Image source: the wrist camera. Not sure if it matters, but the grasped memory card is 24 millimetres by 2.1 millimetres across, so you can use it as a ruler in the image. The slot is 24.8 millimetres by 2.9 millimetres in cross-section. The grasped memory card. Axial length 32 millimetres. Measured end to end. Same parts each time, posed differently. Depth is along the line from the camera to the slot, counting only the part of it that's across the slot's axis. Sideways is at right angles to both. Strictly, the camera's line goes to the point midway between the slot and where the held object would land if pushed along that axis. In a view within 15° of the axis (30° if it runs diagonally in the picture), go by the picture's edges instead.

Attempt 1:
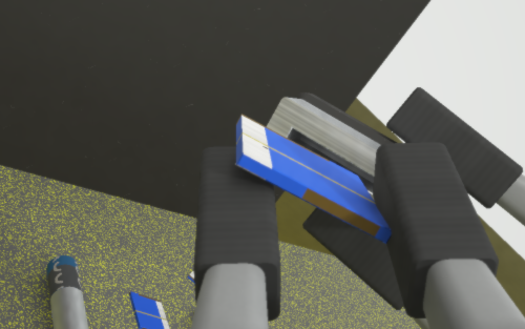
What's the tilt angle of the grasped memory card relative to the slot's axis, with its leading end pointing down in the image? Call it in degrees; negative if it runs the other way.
-10

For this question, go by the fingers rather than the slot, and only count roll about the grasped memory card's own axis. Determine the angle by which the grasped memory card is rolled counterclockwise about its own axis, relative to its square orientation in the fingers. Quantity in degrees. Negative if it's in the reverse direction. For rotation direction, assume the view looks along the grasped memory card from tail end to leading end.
-30

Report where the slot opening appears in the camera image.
(342, 166)

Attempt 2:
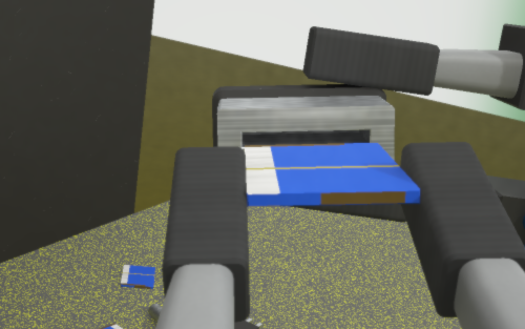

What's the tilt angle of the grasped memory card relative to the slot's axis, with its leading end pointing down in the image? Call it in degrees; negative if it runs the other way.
0

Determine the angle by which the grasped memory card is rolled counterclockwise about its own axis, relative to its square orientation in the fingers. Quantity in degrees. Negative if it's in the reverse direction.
0

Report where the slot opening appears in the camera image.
(306, 138)

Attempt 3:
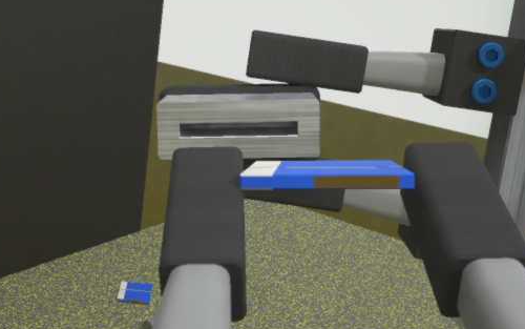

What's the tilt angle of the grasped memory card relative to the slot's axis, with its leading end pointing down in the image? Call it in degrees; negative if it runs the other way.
7

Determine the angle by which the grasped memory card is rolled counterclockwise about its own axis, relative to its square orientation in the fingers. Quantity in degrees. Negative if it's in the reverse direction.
0

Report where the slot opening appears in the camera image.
(238, 129)

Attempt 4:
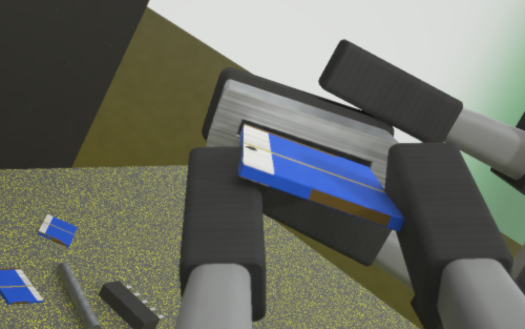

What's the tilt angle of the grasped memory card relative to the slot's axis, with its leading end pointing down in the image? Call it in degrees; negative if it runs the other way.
0

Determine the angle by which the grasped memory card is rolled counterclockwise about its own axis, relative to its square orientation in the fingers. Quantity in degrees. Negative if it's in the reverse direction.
-21

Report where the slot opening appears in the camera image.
(304, 148)

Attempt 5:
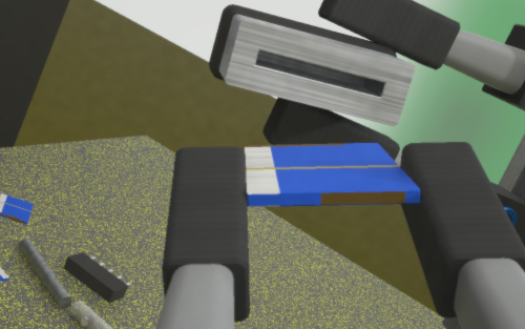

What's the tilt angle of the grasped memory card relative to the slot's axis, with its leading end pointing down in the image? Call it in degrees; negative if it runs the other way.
2

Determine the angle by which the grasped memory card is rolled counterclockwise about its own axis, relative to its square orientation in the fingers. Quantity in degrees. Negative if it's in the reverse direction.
0

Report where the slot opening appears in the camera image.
(321, 74)

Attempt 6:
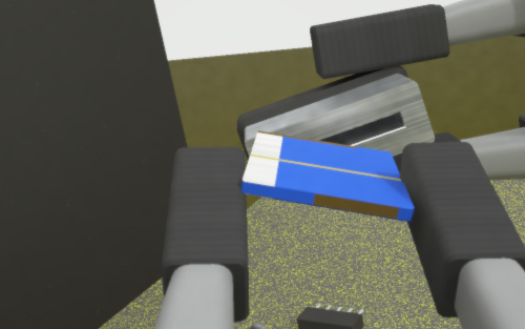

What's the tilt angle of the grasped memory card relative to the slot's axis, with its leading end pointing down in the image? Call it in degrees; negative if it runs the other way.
-2

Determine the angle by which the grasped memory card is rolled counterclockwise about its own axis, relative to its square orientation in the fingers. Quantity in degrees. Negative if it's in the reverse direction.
-9

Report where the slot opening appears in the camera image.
(339, 141)

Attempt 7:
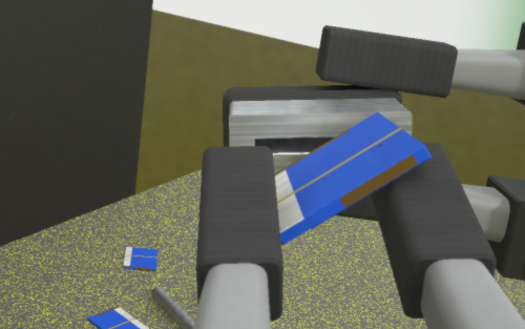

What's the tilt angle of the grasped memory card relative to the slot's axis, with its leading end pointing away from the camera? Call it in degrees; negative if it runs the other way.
2

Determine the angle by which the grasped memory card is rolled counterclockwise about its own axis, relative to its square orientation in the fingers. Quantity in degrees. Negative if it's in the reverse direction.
30

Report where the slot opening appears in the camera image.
(320, 145)

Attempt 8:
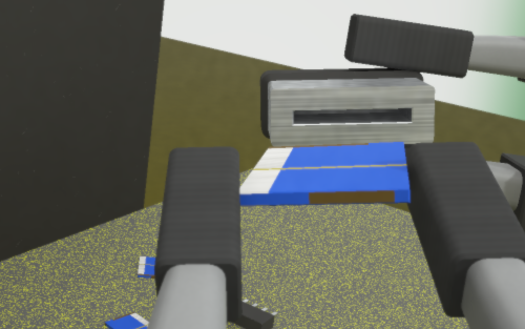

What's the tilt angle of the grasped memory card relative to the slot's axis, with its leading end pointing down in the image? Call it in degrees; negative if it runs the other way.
0

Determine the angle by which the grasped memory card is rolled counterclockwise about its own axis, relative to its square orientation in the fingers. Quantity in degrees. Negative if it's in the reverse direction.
3

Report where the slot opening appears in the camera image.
(352, 116)
